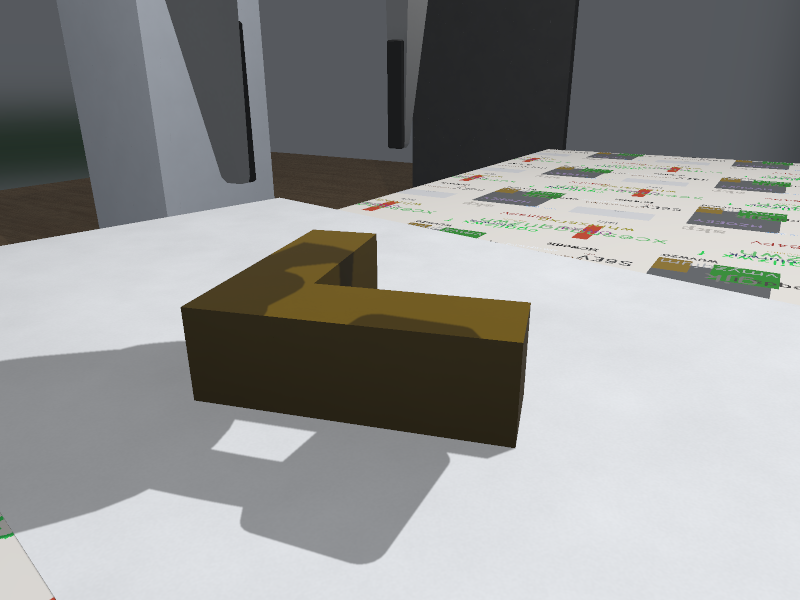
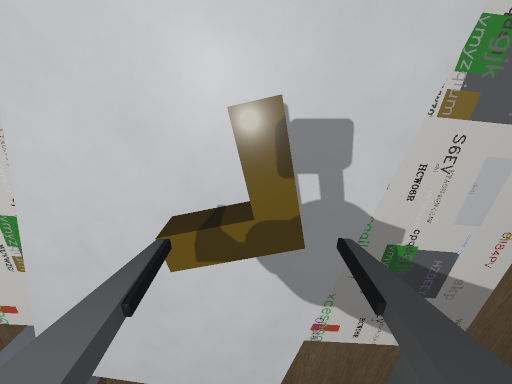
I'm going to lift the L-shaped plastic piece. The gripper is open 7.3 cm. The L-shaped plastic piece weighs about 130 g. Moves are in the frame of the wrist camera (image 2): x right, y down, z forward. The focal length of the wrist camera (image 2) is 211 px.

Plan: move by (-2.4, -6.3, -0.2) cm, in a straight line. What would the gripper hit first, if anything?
Nothing

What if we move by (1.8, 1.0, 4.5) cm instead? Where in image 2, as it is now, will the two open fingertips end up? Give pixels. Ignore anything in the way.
(226, 242) and (337, 241)

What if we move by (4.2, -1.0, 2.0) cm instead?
(265, 215) and (400, 215)
